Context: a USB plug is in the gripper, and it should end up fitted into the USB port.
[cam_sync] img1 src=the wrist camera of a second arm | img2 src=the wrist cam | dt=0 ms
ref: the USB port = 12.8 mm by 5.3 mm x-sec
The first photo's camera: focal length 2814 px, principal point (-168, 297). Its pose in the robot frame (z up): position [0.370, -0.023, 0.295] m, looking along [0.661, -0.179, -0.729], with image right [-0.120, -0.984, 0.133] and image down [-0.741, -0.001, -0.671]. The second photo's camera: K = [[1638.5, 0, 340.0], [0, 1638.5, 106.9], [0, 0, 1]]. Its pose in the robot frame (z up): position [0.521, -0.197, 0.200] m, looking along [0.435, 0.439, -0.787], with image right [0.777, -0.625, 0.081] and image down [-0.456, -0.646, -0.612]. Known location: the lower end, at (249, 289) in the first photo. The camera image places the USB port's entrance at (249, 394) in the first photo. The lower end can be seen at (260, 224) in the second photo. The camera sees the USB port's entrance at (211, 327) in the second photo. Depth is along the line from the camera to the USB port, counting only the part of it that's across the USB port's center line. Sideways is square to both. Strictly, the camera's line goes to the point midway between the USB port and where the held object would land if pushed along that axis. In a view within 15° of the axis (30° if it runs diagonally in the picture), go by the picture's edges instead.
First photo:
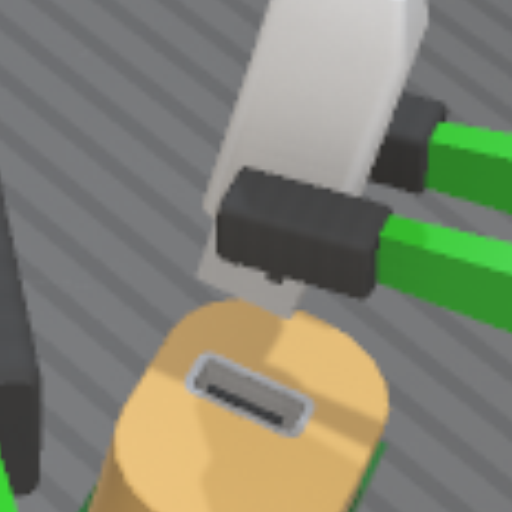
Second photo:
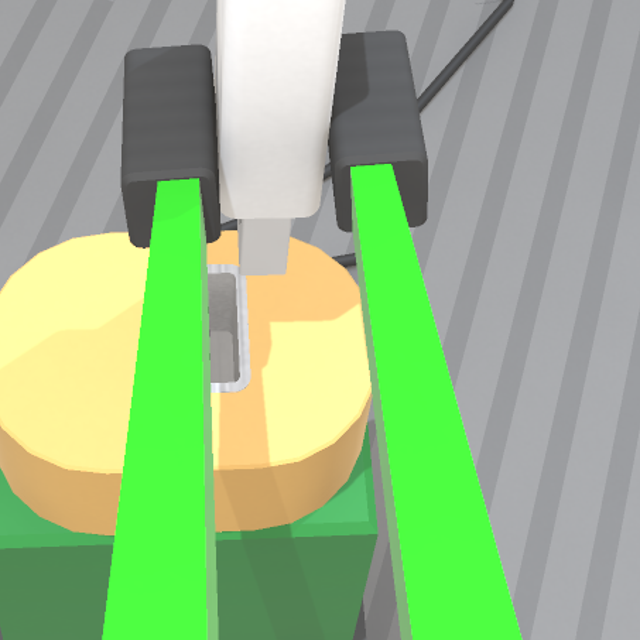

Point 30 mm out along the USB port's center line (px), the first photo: (315, 218)
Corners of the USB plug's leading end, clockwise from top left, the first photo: (209, 256), (303, 298), (289, 322), (194, 279)
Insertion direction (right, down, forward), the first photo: [-0.13, 0.67, 0.73]
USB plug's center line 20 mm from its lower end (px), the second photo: (269, 99)
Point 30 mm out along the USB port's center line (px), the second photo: (218, 152)
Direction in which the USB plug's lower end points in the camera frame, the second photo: [-0.08, 0.61, 0.79]
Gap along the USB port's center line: 0.0113 m
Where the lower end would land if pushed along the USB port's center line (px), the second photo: (255, 284)
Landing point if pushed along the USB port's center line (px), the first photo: (226, 352)
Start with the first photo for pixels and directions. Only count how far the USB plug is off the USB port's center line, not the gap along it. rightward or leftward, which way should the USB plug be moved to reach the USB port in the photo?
rightward
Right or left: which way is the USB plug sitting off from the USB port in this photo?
left
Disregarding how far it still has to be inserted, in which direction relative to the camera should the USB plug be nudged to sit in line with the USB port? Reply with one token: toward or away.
toward
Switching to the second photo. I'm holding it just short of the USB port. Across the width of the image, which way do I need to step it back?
To the left.
